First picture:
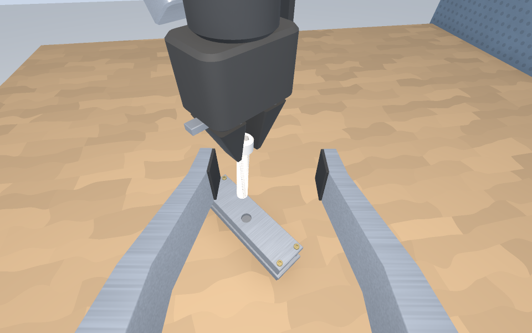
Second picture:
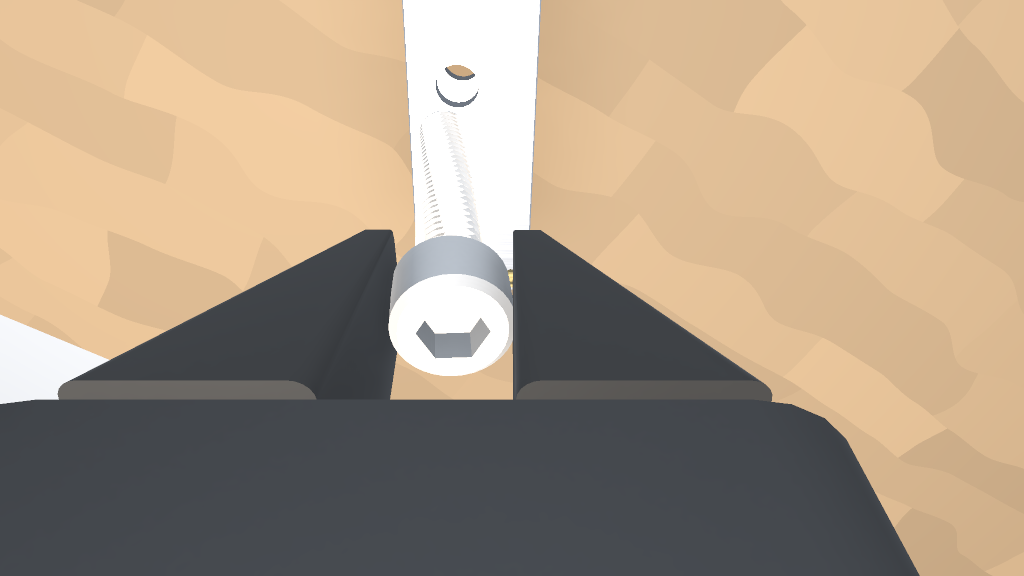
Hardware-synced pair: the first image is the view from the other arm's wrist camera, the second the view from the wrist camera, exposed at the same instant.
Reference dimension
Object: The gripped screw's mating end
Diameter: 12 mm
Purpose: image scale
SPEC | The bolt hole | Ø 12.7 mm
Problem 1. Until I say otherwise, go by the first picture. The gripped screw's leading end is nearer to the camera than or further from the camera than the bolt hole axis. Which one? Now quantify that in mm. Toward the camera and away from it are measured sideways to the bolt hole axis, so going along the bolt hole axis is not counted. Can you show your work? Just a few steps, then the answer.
The first picture: tip at (242, 194), bolt hole at (246, 218)
The second picture: tip at (443, 133), bolt hole at (457, 86)
Let g be the gap along the axis, d the offset away from the first picture's camera, and s the offset to the right in the first picture
s ≈ -2.4 mm
In the first picture it looks 25.1 mm out along the axis: 0.5 g + 0.87 d + 0.01 s = 25.1
In the second picture it looks 11.1 mm out along the axis: 0.32 g - 0.86 d + 0.39 s = 11.1
Solving: g = 45.3 mm, d = 2.9 mm
Answer: 2.9 mm further

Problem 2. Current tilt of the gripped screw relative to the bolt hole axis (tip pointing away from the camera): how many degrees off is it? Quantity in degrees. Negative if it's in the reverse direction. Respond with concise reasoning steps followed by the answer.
If it were straight, the gripped screw would be seen about 35° from end-on
It's seen about 39° from end-on
Its rear end leans 39 - 35 = 4° further from the camera, so its tip points nearer to the camera
Answer: -4

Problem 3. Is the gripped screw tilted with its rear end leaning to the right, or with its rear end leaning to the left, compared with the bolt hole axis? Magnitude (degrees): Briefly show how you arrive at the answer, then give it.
Tip at (242, 194)
50 mm back along its center line: (242, 161)
If it were straight, that would be at (239, 163)
The difference has a component of 3.8 px to the right
At about 1.07 px/mm, that's 3.8 / 1.07 = 3.6 mm
Its rear end leans asin(3.6 / 50) = 4° that way, so its tip points to the left
Answer: 4° right

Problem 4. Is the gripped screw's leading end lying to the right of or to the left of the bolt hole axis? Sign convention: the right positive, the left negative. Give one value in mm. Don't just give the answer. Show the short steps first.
Tip at (242, 194), bolt hole at (246, 218)
Gap along the axis ≈ 45.3 mm
Pushed straight in, it lands at (244, 216)
Its miss has a component of 2.0 px to the left
Scale that way ≈ 0.82 px/mm
Offset = 2.0 / 0.82 = 2.4 mm
Answer: -2.4
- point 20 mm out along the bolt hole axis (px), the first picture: (245, 209)
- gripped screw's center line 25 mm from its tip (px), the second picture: (446, 178)
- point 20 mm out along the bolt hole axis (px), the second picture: (452, 110)
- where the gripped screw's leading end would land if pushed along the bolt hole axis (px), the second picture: (455, 73)
